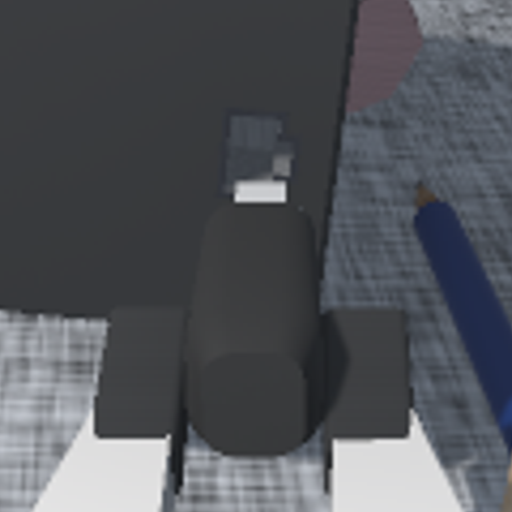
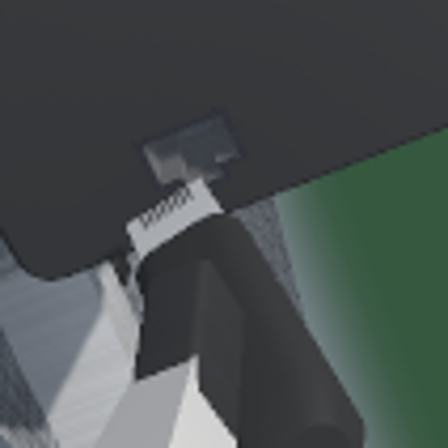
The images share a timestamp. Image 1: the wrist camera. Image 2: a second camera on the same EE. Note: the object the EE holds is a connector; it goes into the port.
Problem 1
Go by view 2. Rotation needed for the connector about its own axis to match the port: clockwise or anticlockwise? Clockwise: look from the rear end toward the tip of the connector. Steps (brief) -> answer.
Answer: Across its tip, its midline runs from [138, 242] to [211, 195]
Matched to the port, that would run from [136, 239] to [213, 199]
So it's rolled about 7° anticlockwise
So: clockwise
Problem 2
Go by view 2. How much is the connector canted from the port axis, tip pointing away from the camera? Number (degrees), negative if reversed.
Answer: 4
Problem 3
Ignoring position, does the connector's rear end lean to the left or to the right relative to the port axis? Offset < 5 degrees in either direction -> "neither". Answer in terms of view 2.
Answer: right
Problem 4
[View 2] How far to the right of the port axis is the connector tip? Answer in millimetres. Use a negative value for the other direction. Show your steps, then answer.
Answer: Tip at [175, 219], port at [190, 150]
Gap along the axis ≈ 12.3 mm
Pushed straight in, it lands at [170, 173]
Its miss has a component of 22.0 px to the left
Scale that way ≈ 7.11 px/mm
Offset = 22.0 / 7.11 = 3.1 mm
So: -3.1
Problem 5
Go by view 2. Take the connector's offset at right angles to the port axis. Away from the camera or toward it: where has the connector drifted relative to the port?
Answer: Away from it
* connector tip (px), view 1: [262, 223]
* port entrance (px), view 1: [251, 155]
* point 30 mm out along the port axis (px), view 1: [243, 262]
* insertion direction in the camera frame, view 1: [-0.01, -0.47, 0.88]
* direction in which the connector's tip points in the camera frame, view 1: [-0.02, -0.30, 0.95]
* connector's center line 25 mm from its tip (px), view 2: [222, 312]
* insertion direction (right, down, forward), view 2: [-0.13, -0.54, 0.83]
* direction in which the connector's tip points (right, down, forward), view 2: [-0.30, -0.46, 0.84]
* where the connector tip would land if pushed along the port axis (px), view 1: [264, 182]
